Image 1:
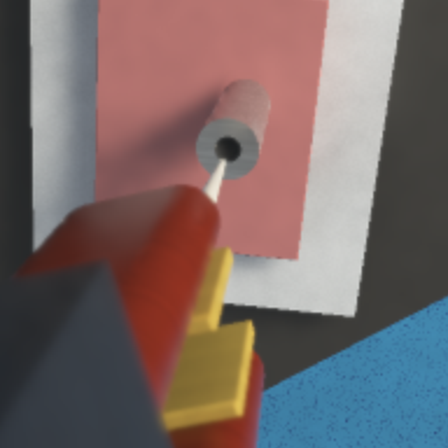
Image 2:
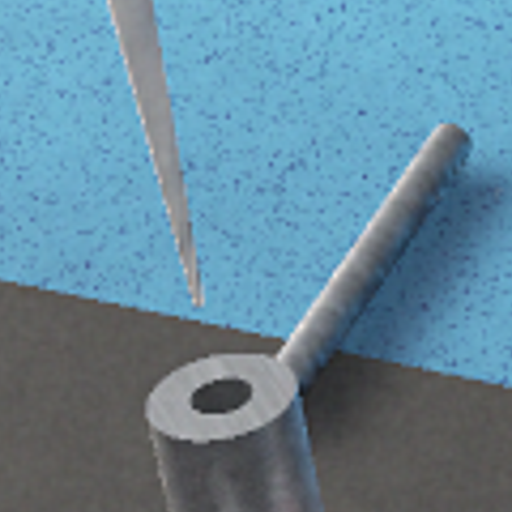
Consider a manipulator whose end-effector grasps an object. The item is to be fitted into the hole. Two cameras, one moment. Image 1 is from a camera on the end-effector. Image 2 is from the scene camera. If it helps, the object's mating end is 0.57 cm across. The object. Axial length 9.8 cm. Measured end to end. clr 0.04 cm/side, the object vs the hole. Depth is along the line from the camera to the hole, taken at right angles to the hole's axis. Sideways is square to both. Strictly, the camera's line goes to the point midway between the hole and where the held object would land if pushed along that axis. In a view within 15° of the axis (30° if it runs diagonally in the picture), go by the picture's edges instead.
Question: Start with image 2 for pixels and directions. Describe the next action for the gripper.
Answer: It's lined up and straight, so push it straight in.
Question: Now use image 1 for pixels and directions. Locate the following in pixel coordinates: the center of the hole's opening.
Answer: [227, 149]
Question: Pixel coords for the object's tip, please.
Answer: [223, 161]
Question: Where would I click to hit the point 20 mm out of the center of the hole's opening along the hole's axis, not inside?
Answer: [218, 172]
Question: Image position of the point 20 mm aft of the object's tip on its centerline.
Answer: [212, 186]
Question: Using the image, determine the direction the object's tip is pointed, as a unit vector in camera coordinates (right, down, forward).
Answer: [0.01, -0.37, 0.93]
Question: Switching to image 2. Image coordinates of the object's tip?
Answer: [199, 303]
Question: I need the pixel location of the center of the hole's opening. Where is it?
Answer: [221, 396]
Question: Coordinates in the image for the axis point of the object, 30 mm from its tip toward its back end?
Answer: [141, 50]
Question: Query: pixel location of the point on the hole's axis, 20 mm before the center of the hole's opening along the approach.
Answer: [184, 232]
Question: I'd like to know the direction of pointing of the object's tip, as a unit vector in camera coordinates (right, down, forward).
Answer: [0.11, 0.85, 0.51]
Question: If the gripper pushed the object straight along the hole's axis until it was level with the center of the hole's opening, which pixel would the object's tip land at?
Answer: [220, 396]
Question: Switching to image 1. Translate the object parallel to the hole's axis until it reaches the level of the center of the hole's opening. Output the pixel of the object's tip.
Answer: [228, 149]
